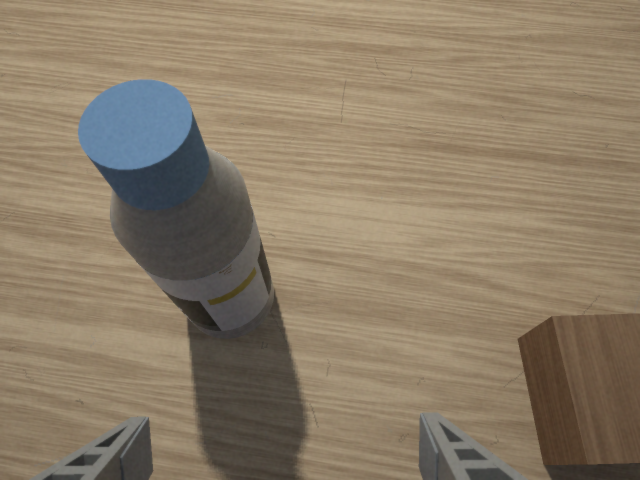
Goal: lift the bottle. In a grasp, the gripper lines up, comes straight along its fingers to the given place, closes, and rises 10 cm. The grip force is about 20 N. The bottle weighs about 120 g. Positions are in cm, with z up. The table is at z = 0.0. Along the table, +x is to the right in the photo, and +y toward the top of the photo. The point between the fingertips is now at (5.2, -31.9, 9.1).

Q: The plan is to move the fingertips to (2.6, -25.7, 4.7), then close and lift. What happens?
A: It's held firmly, and lifts cleanly.

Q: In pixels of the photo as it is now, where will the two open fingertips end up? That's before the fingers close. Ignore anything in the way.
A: (145, 281) and (321, 279)

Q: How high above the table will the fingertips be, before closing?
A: 4.7 cm

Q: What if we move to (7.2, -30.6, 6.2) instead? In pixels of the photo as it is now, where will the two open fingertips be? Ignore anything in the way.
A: (248, 405) and (463, 402)

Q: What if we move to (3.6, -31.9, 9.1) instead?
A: (93, 443) and (360, 440)

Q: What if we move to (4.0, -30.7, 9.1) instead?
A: (116, 397) and (374, 393)

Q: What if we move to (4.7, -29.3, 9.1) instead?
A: (147, 345) and (393, 342)
